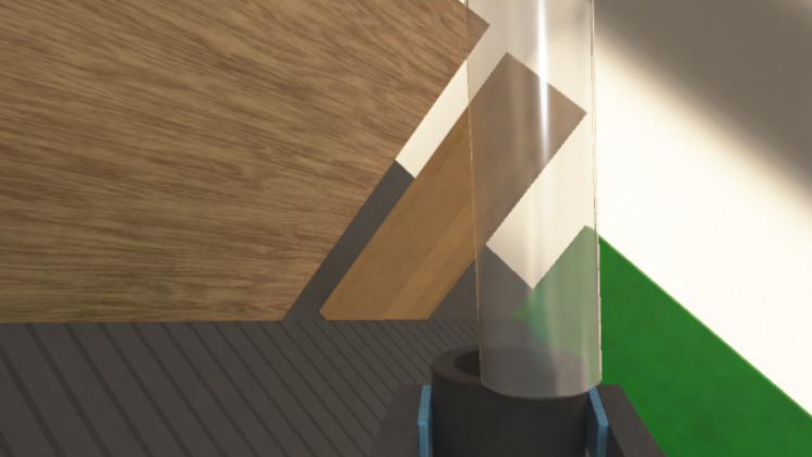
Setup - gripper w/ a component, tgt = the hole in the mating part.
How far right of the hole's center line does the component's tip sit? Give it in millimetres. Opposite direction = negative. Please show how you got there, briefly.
Tip at (540, 381), hole at (508, 362)
Gap along the axis ≈ 0.6 mm
Pushed straight in, it lands at (540, 384)
Its miss has a component of 31.9 px right
Scale that way ≈ 4.22 px/mm
Offset = 31.9 / 4.22 = 7.6 mm
Final answer: 7.6

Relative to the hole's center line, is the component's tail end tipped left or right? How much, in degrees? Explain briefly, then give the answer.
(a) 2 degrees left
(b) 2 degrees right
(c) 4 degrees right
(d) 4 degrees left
Tip at (540, 381)
50 mm back along its center line: (533, 159)
If it were straight, that would be at (542, 159)
The difference has a component of 9.0 px left
At about 4.64 px/mm, that's 9.0 / 4.64 = 1.9 mm
Its tail end leans asin(1.9 / 50) = 2° that way, so its tip points right
Final answer: a

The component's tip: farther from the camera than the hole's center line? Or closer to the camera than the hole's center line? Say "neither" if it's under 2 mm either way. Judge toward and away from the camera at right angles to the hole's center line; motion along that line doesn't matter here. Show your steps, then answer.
Tip at (540, 381), hole at (508, 362)
Gap along the axis ≈ 0.6 mm
Pushed straight in, it lands at (540, 384)
Its miss has a component of 21.1 px closer to the camera
Scale that way ≈ 1.25 px/mm
Offset = 21.1 / 1.25 = 16.9 mm
Final answer: closer
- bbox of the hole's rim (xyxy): [453, 347, 565, 379]
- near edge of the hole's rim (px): (507, 379)
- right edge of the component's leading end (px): (594, 380)
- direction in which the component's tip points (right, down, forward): [0.05, 0.99, 0.14]
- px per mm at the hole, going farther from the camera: 1.1
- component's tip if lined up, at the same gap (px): (508, 360)
